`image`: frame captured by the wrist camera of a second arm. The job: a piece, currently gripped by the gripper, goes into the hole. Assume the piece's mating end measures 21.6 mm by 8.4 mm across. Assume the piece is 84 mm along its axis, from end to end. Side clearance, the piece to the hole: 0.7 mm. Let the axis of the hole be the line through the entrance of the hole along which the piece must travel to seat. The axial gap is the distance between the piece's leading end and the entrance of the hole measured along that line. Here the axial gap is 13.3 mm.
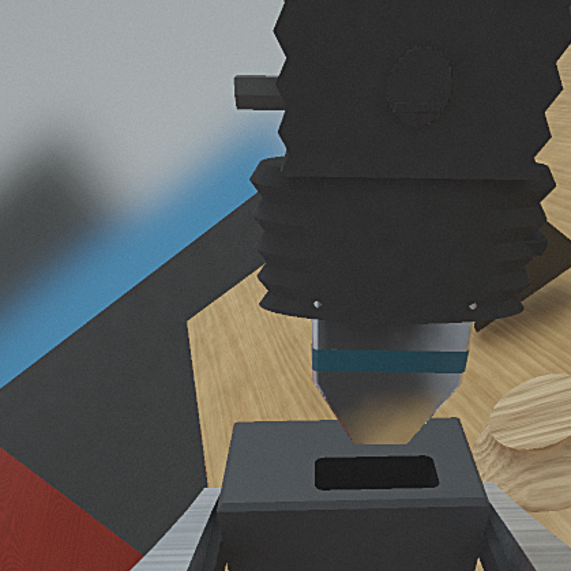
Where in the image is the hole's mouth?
(375,472)

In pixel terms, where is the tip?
(379,437)

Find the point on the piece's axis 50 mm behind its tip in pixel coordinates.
(415,47)

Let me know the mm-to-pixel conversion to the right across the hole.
5.3

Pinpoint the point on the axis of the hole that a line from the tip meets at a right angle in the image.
(378,412)

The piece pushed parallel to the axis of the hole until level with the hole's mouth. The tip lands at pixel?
(376,498)

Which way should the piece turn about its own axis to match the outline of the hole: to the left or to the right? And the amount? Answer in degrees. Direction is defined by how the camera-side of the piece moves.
Right, 1 degree

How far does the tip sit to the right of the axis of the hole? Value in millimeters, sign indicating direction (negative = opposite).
0.4

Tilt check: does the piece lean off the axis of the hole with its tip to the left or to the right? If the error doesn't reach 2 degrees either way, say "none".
none

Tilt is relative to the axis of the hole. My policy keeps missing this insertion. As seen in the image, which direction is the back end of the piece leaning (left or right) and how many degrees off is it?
Right, 2 degrees

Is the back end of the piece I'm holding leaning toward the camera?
Yes.

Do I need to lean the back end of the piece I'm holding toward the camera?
No.

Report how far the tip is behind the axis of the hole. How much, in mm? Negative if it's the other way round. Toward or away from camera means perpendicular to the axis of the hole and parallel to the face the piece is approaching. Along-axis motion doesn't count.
-7.4

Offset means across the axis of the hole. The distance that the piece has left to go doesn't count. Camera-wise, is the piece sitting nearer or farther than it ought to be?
nearer
